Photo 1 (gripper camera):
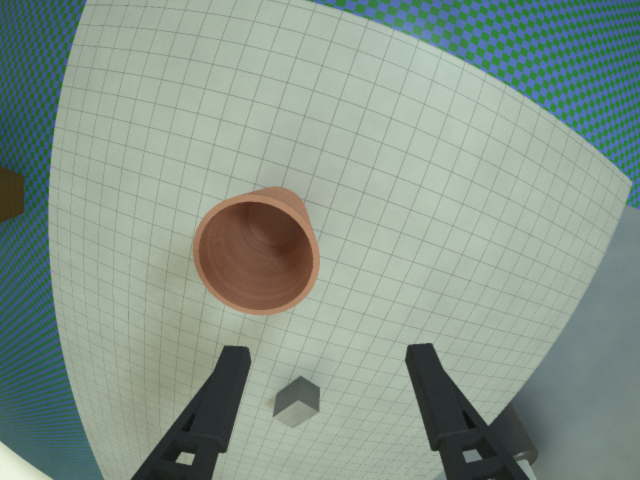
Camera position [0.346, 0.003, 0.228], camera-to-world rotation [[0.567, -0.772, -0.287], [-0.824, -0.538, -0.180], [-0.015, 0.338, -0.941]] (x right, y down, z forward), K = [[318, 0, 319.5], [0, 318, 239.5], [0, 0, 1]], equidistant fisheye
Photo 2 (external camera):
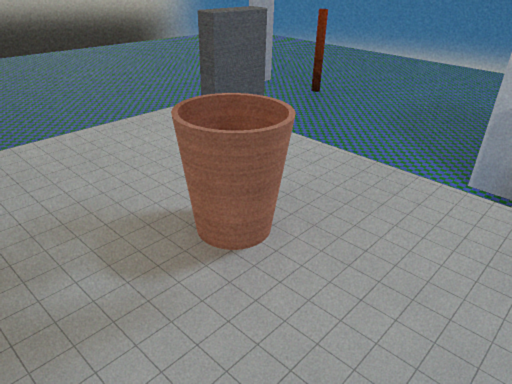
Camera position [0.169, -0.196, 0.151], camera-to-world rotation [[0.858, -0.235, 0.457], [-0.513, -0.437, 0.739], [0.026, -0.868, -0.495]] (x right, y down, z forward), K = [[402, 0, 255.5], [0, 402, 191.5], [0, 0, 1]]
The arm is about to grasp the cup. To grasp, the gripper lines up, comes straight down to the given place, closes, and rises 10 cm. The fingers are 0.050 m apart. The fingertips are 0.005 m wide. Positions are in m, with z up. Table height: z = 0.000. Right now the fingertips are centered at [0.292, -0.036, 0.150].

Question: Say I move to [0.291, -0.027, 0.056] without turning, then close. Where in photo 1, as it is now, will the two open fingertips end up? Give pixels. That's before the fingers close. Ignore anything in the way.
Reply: [271, 241] and [357, 240]

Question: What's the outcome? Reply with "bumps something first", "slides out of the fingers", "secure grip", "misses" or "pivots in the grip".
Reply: secure grip

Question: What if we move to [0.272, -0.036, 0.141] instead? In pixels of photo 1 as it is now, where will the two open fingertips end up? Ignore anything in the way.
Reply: [232, 369] and [365, 371]

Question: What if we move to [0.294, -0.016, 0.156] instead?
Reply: [193, 327] and [363, 330]

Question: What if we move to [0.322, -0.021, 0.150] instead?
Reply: [254, 261] and [436, 258]

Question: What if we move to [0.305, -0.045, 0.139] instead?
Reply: [298, 321] and [441, 316]

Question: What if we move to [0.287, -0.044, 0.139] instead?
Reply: [269, 354] and [406, 351]

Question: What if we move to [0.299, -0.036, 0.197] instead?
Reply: [227, 470] and [470, 460]

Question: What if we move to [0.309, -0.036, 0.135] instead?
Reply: [284, 293] and [428, 290]
